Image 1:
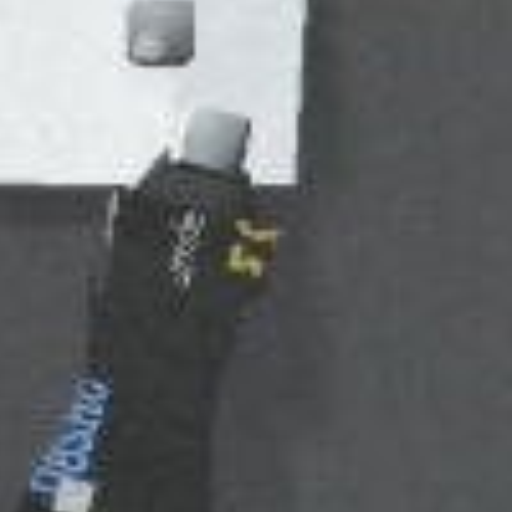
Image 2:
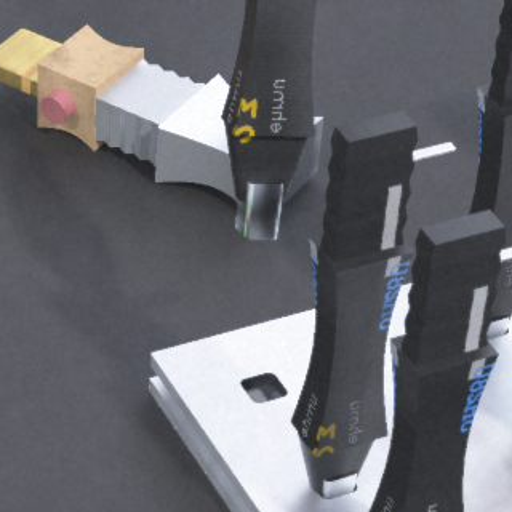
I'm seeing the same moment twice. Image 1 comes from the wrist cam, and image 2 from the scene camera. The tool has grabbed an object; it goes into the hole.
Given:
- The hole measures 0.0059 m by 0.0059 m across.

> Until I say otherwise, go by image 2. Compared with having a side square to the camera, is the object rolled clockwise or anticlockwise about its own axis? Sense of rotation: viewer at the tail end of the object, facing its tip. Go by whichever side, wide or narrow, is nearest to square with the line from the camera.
anticlockwise
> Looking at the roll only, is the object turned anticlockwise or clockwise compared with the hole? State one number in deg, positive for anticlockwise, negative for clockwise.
-13
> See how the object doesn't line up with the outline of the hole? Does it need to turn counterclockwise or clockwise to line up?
counterclockwise
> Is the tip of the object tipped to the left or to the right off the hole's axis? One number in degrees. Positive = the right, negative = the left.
-1
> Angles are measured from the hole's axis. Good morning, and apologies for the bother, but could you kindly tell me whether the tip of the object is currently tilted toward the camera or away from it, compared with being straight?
Toward
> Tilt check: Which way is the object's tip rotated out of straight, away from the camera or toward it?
The tip is rotated 19° toward the camera.
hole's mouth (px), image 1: (160, 31)
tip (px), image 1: (212, 138)
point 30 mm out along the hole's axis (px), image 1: (175, 125)
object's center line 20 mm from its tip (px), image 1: (172, 295)
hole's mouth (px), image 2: (264, 387)
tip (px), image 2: (256, 233)
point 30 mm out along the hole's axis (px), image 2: (278, 225)
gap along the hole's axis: 28.6 mm
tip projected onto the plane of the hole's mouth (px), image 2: (243, 387)
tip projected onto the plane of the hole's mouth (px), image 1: (191, 47)
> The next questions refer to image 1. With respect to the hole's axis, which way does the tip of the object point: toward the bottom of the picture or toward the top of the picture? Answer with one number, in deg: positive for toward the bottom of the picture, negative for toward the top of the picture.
-16
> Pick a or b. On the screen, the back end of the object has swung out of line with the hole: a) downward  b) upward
a
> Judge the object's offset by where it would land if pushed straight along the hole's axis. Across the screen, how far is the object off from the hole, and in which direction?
2.8 mm to the right
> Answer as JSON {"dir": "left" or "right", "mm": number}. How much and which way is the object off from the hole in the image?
{"dir": "right", "mm": 2.8}
